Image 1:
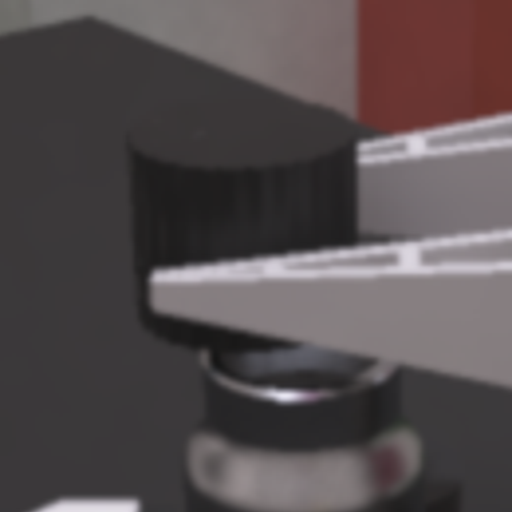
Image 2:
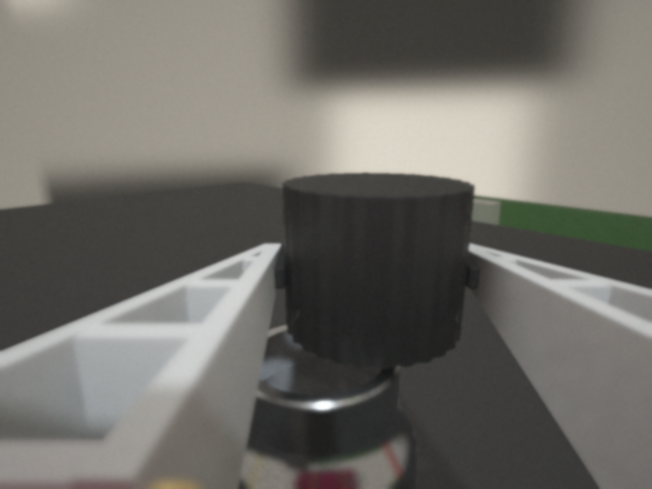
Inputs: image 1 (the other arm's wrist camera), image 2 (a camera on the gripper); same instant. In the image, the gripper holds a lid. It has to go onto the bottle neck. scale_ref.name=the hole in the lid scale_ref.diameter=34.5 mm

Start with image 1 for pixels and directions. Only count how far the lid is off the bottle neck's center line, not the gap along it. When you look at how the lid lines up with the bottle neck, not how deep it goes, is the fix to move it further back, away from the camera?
No
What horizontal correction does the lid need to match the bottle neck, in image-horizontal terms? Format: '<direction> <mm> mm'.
right 9 mm
